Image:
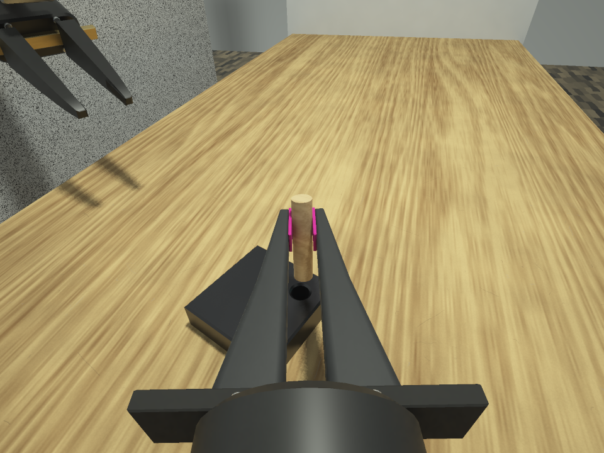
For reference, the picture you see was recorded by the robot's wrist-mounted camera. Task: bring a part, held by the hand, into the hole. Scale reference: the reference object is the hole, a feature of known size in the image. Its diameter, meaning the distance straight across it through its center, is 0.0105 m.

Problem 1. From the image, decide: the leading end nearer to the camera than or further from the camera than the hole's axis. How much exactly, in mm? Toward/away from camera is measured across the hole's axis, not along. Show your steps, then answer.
Leading end at (303, 276), hole at (300, 291)
Gap along the axis ≈ 12.7 mm
Pushed straight in, it lands at (303, 291)
Its miss has a component of 0.2 px further from the camera
Scale that way ≈ 1.39 px/mm
Offset = 0.2 / 1.39 = 0.1 mm
Final answer: 0.1 mm further

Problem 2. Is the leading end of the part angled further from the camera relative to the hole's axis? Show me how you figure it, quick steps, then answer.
If it were straight, the part would be seen about 42° from end-on
It's seen about 53° from end-on
Its top leans 53 - 42 = 11° further from the camera, so its leading end points nearer to the camera
Final answer: No
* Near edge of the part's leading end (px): (303, 281)
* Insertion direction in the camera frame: [0.03, 0.77, 0.64]
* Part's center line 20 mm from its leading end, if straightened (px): (302, 249)
